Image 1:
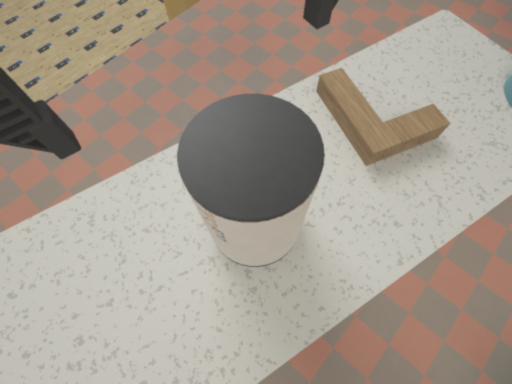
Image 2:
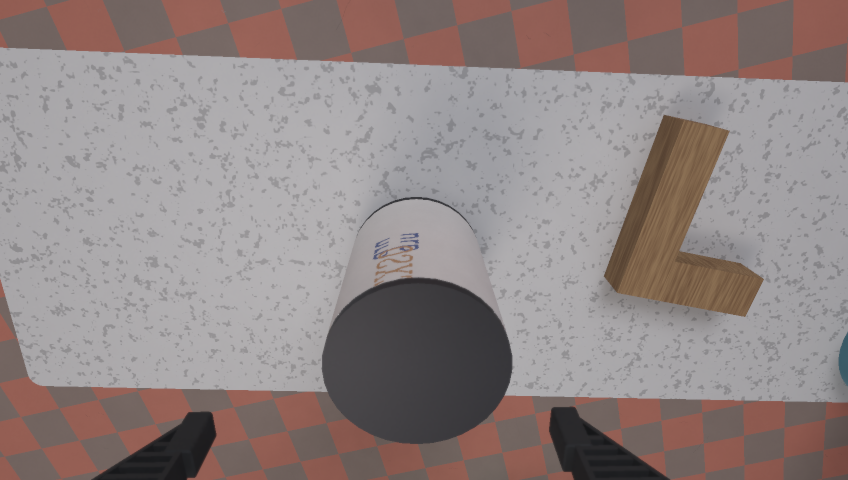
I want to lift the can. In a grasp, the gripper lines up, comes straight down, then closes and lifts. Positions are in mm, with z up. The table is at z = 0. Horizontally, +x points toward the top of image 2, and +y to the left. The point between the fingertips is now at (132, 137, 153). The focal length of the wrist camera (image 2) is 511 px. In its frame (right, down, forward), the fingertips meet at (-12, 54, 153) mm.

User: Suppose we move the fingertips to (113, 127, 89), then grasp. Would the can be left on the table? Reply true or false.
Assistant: false
